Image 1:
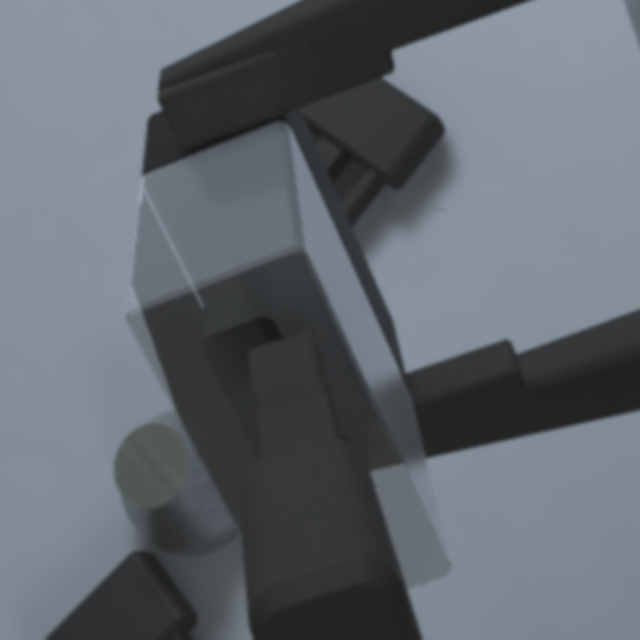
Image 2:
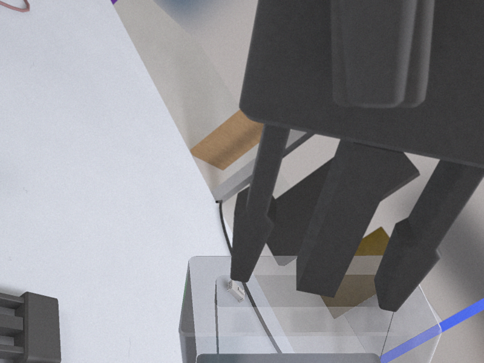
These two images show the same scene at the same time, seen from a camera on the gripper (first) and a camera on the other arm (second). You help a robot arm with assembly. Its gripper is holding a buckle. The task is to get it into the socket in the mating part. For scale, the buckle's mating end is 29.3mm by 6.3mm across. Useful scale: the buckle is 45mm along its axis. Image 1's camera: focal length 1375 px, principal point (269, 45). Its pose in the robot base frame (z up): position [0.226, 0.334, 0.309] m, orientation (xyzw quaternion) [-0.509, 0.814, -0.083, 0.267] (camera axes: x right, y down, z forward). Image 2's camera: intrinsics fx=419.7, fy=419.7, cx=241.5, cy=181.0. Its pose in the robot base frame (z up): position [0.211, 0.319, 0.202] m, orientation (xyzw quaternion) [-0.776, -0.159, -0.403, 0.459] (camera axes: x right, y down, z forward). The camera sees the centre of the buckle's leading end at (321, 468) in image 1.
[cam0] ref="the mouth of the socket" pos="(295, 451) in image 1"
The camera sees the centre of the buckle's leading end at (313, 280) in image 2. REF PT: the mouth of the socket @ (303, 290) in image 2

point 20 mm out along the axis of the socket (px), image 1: (310, 602)
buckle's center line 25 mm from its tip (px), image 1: (354, 626)
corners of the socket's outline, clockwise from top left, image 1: (198, 340), (270, 312), (386, 554), (319, 578)
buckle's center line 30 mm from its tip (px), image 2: (383, 114)
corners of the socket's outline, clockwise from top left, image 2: (216, 275), (386, 274), (399, 306), (214, 307)
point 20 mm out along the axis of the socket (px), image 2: (315, 192)
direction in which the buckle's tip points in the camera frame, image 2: [-0.17, 0.78, 0.60]
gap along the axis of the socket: 4.9 mm
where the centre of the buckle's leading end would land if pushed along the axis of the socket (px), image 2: (310, 301)
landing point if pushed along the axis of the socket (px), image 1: (317, 435)

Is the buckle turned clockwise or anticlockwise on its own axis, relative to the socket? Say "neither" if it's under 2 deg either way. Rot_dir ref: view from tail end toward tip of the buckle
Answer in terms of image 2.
clockwise

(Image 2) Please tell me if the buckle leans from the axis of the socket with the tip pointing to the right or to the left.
left

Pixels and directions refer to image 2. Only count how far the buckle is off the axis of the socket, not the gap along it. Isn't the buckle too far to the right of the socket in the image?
Yes

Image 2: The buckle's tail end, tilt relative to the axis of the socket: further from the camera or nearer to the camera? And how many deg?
nearer, 2.9 deg

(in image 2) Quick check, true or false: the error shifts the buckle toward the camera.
True

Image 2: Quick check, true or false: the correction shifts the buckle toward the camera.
False

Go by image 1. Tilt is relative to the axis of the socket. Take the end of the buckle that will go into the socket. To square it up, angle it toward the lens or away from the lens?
Toward the lens
